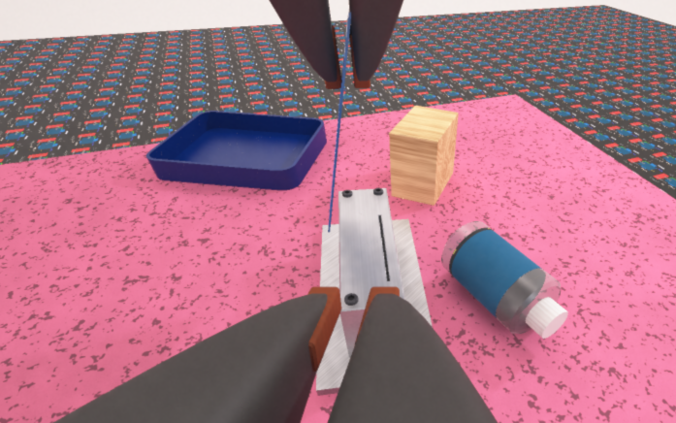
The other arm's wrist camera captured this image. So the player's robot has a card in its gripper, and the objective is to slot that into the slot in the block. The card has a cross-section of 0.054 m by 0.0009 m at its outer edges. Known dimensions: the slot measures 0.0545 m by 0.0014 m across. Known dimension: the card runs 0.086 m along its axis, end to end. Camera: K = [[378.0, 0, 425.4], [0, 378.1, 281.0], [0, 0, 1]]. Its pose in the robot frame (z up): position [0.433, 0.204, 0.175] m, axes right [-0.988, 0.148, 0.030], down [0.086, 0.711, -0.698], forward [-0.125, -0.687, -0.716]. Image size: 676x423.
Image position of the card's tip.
(330, 213)
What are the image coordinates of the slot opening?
(383, 244)
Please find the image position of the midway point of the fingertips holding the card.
(348, 83)
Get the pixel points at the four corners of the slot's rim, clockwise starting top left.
(378, 215), (380, 215), (389, 279), (386, 279)
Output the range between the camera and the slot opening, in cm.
20.4 cm
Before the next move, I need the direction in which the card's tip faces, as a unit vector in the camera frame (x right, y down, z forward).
[-0.20, 0.88, 0.43]
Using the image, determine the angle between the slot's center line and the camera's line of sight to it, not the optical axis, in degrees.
50 degrees
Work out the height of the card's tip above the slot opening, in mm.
16.4 mm
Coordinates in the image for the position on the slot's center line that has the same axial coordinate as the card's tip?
(382, 219)
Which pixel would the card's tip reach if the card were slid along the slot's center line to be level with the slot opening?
(334, 239)
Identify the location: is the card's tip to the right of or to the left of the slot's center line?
Left
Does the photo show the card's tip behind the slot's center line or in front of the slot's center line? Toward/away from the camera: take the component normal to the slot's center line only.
Behind
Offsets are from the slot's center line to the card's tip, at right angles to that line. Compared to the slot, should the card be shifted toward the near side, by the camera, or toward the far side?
Toward the near side, 9.0 mm.
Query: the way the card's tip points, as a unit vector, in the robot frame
[0.22, 0.30, -0.93]
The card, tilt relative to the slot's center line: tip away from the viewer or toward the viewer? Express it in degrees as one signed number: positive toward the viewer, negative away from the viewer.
17
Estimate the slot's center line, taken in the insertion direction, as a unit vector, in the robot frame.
[0.00, 0.00, -1.00]
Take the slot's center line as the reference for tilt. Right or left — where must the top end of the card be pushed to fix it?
It must be pushed to the left.
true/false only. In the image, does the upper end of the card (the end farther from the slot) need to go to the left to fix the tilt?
true
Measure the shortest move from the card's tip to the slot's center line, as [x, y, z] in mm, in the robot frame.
[-25.8, 7.7, 0.0]
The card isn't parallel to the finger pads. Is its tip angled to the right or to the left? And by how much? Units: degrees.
Left, 13 degrees
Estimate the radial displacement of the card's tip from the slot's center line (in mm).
26.9 mm
